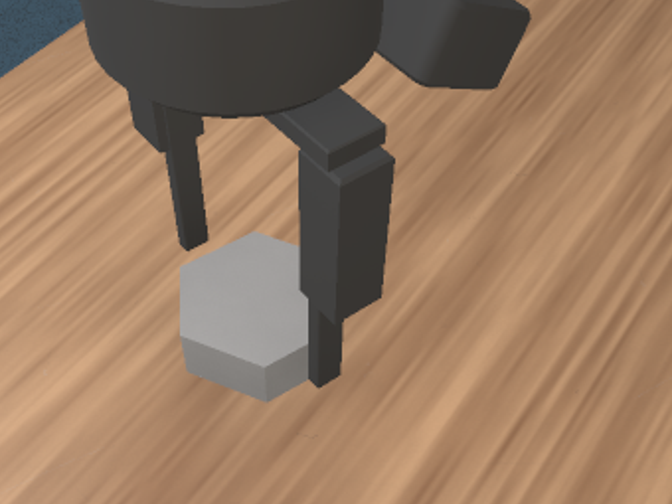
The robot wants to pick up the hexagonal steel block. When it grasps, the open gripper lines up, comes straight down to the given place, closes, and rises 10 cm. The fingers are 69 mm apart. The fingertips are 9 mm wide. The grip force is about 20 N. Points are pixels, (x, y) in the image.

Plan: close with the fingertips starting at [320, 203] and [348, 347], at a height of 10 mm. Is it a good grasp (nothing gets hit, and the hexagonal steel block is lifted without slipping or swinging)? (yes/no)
no
